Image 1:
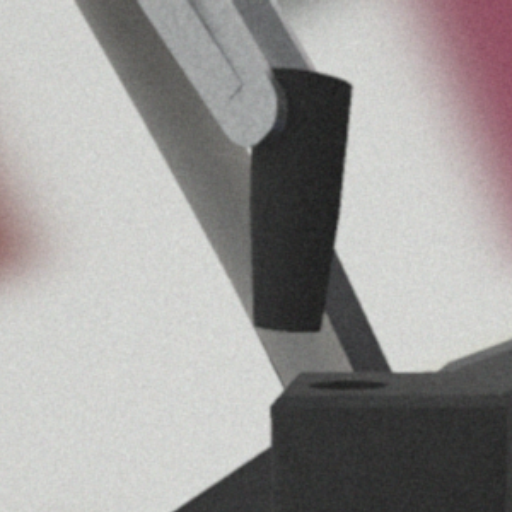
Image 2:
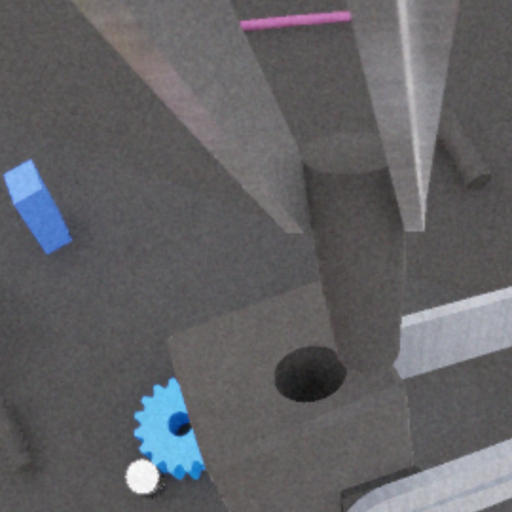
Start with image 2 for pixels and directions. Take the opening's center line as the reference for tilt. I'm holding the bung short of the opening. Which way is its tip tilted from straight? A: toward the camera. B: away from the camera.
A
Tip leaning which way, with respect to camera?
Toward the camera.
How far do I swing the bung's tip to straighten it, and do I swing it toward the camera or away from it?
6°, away from the camera
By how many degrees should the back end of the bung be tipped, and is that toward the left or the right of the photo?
3°, toward the left.
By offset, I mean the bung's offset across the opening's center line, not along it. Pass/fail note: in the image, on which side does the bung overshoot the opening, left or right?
Right
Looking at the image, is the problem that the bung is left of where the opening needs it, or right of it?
It's right of it.
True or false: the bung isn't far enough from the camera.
True
